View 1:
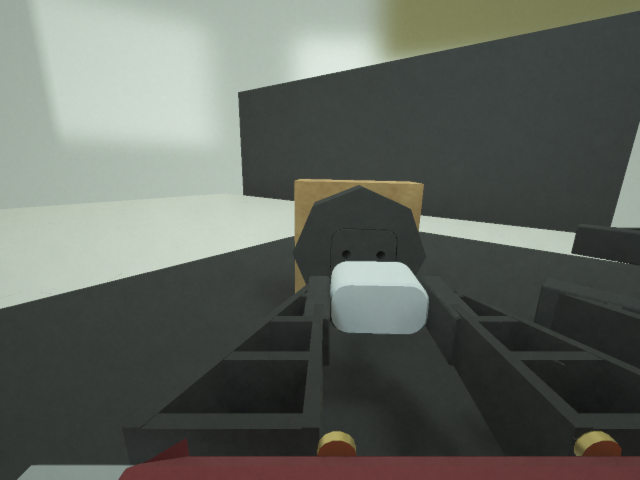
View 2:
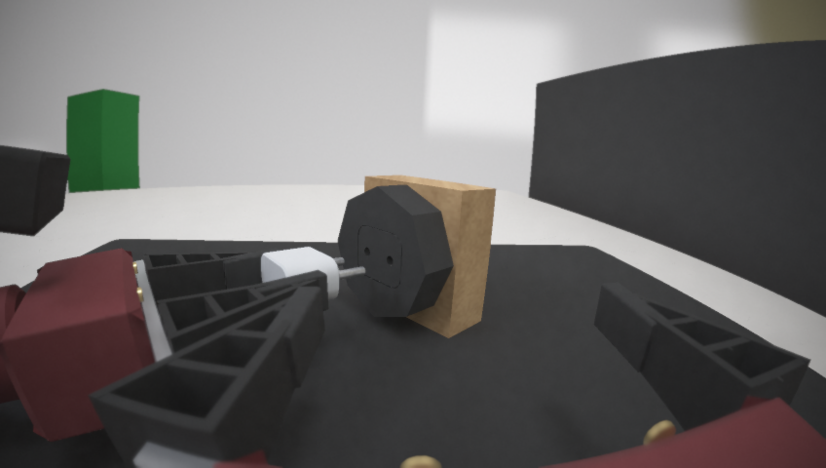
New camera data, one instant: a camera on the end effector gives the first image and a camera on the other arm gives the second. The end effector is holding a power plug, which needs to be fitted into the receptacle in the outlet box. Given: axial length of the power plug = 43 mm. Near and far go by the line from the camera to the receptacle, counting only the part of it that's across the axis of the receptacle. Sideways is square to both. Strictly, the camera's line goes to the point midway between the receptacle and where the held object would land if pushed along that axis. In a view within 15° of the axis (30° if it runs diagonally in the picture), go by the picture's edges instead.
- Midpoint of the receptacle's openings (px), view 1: [363, 254]
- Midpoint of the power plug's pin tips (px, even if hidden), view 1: [367, 269]
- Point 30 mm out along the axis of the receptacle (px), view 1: [371, 275]
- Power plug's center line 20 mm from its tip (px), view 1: [371, 284]
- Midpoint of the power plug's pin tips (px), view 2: [352, 265]
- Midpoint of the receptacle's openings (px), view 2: [378, 256]
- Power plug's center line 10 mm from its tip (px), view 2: [335, 268]
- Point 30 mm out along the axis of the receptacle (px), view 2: [330, 266]
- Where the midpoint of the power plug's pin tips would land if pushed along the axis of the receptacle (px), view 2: [378, 259]
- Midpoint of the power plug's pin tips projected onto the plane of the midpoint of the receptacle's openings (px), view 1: [363, 258]
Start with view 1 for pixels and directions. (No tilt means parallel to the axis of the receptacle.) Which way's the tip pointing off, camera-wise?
Away from the camera.
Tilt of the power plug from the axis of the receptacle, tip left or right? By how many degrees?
1° right
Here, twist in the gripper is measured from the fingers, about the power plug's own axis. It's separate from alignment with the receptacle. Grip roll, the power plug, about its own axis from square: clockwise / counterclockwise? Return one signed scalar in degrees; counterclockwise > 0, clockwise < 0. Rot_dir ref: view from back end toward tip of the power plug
0
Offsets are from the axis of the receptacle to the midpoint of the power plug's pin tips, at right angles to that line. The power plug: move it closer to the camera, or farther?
Closer
